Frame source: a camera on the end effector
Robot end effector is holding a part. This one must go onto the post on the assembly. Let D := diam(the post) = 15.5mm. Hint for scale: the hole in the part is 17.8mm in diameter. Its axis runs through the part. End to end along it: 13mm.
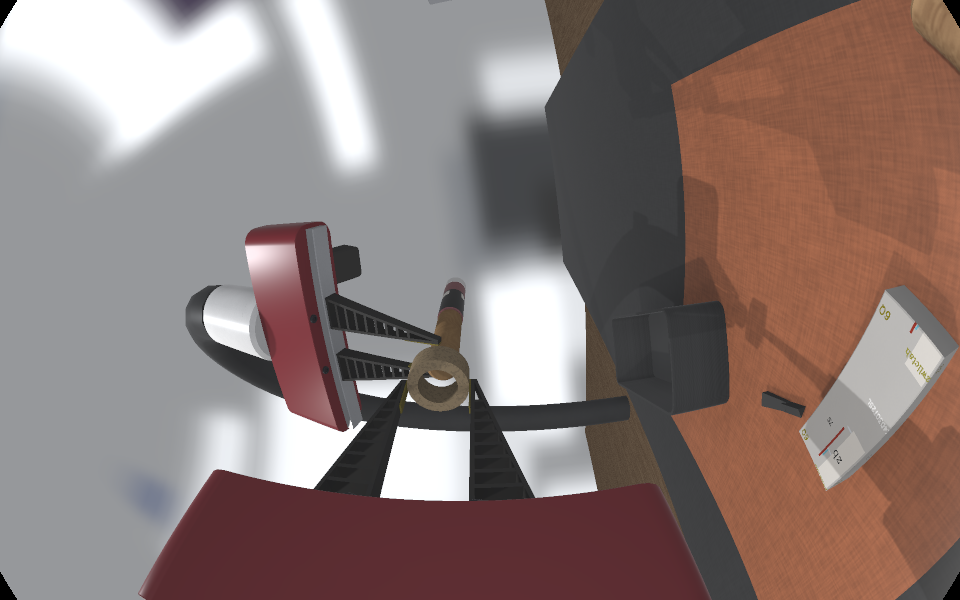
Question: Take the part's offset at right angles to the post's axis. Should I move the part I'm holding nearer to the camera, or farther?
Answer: I should move it farther.
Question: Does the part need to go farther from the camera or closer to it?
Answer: Farther from the camera, by 1.6 mm.
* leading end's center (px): (440, 371)
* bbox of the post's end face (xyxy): [430, 359, 453, 379]
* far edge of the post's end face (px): (440, 379)
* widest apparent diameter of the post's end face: 24 px
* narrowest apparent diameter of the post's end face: 20 px
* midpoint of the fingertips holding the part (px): (439, 383)
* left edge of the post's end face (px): (430, 367)
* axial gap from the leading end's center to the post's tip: 4.1 mm
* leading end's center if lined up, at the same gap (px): (441, 374)
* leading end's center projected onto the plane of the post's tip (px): (441, 366)
